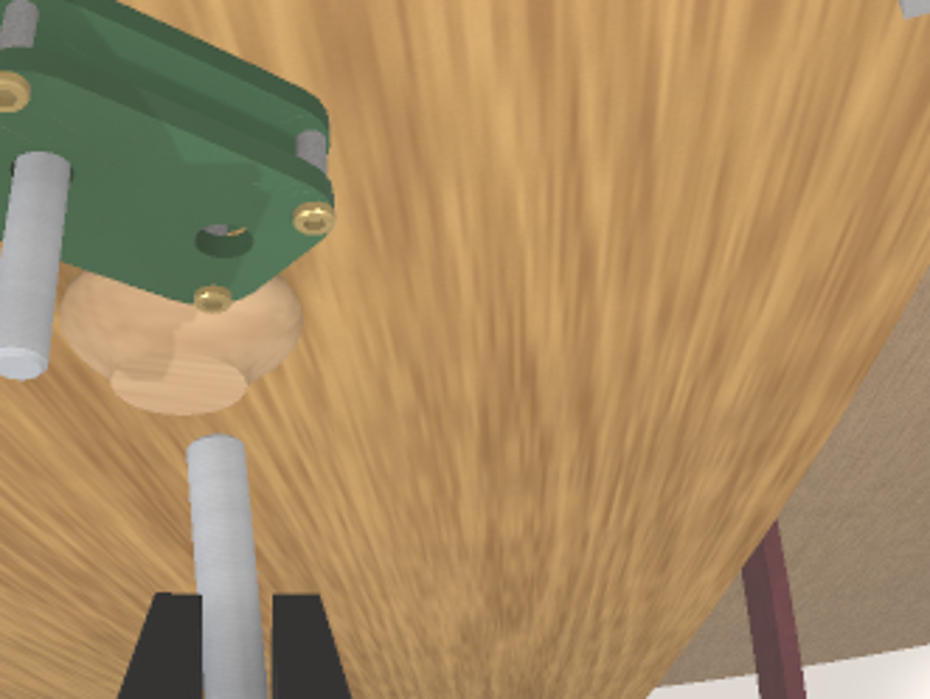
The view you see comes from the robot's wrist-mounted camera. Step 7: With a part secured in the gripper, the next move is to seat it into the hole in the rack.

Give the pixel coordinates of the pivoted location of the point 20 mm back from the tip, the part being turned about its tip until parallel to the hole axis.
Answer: (213, 573)
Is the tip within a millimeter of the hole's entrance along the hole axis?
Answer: No
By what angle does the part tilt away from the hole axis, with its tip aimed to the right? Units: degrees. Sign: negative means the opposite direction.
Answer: -5.1
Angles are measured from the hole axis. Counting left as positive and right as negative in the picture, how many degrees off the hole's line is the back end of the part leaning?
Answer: -5.1°
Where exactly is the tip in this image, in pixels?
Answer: (215, 443)
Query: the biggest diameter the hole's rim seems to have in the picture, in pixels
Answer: 60
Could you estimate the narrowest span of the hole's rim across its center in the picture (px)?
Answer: 34
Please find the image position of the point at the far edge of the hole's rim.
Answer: (223, 258)
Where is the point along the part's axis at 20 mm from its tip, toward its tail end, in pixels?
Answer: (226, 573)
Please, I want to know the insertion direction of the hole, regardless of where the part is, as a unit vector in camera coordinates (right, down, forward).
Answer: [0.00, -0.88, 0.48]
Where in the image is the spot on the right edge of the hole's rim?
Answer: (254, 241)
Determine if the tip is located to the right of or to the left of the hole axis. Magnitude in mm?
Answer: 1 mm left
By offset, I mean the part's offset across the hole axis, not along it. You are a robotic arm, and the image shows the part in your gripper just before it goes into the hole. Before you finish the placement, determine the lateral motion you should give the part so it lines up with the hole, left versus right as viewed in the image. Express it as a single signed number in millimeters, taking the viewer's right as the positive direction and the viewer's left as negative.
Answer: +1 mm
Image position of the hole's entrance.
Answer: (224, 241)
